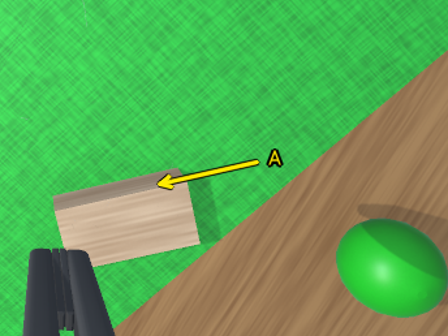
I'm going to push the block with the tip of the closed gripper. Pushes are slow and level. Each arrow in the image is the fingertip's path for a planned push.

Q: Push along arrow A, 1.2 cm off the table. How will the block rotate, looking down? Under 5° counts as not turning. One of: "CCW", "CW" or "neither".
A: CCW
